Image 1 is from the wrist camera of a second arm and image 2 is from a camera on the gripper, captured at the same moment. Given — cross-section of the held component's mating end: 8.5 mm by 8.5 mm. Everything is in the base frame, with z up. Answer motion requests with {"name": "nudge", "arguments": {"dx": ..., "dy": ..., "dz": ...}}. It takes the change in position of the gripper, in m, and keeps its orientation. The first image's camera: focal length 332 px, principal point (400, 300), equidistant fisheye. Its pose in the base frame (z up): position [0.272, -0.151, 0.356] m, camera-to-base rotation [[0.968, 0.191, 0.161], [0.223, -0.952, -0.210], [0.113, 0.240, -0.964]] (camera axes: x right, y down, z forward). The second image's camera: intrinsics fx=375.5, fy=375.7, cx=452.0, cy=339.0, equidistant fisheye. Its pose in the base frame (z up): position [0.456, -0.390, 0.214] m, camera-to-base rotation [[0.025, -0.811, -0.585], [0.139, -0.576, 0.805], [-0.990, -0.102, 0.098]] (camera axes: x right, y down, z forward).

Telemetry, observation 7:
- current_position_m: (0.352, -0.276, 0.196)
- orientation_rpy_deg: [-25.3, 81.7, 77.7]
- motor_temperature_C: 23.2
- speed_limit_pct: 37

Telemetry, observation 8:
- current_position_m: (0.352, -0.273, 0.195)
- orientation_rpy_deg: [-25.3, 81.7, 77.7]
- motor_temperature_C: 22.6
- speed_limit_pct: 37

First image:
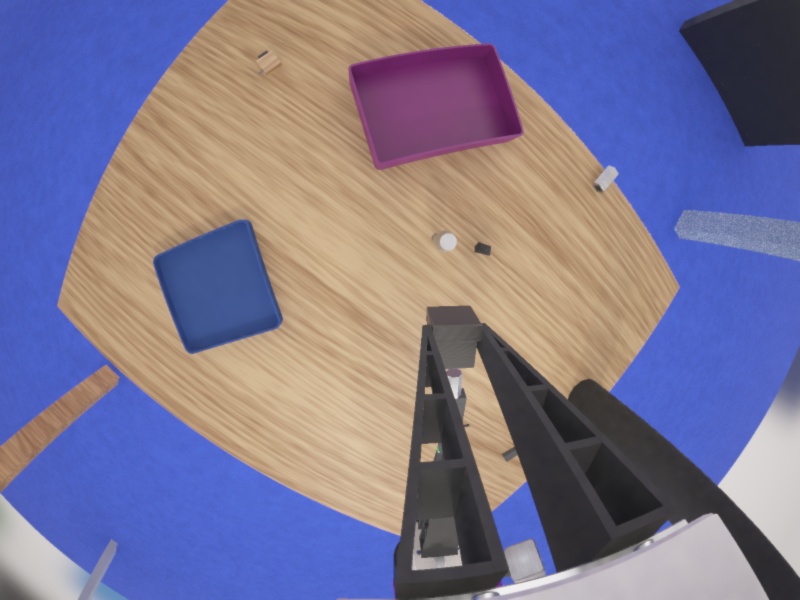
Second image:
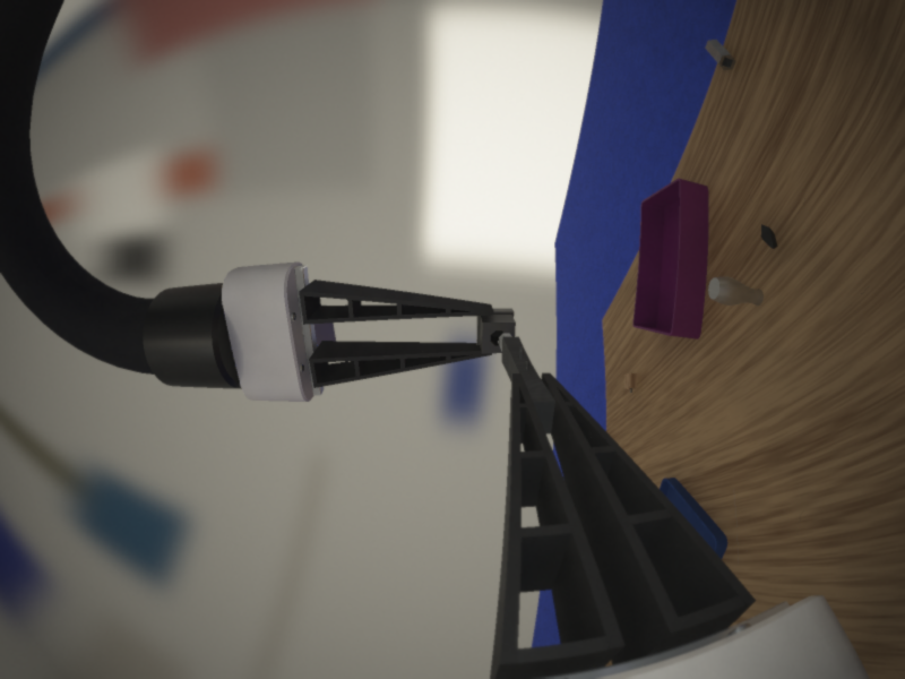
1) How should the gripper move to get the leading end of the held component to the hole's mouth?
{"name": "nudge", "arguments": {"dx": -0.006, "dy": 0.009, "dz": 0.004}}
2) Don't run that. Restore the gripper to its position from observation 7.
{"name": "nudge", "arguments": {"dx": 0.000, "dy": -0.003, "dz": 0.001}}
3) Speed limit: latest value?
37%
